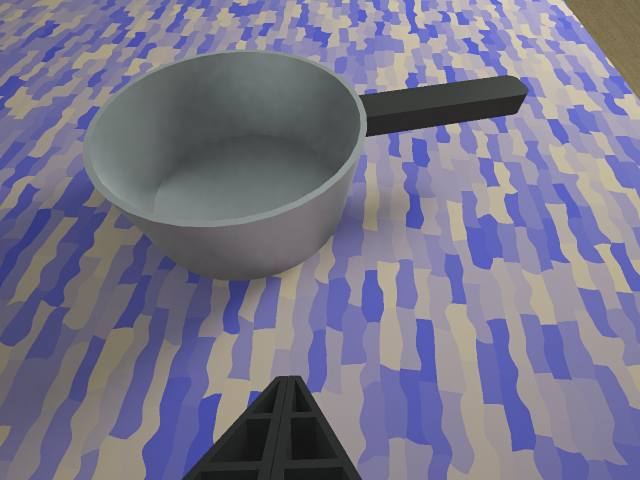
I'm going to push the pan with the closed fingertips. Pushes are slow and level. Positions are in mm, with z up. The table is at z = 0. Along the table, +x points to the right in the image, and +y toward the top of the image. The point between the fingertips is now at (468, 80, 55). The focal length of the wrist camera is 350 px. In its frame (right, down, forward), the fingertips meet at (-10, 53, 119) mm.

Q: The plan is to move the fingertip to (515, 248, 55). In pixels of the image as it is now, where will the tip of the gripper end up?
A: (380, 102)

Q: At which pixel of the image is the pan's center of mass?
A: (252, 170)

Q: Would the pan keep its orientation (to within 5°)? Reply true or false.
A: false

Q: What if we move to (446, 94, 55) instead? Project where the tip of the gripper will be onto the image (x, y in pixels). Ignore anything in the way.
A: (228, 354)
